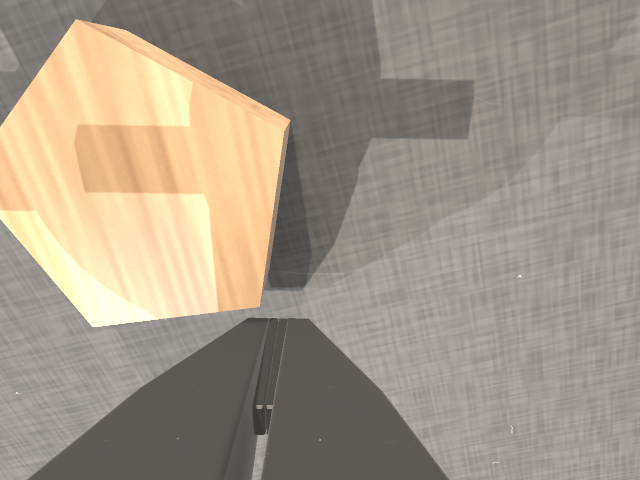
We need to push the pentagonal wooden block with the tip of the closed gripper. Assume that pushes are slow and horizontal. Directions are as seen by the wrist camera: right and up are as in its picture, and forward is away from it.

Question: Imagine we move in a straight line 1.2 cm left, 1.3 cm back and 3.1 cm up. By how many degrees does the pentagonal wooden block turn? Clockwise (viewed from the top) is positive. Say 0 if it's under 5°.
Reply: -11
